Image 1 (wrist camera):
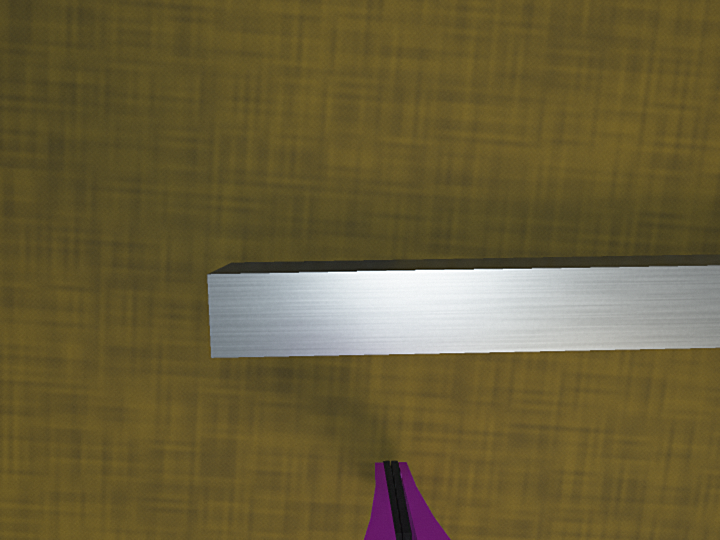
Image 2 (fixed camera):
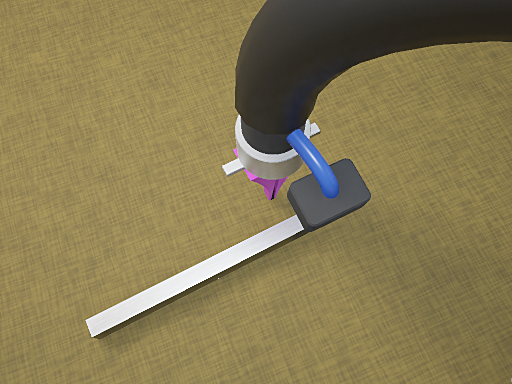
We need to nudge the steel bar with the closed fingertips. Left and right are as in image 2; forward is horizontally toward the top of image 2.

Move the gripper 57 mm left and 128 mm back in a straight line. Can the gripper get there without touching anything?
No.
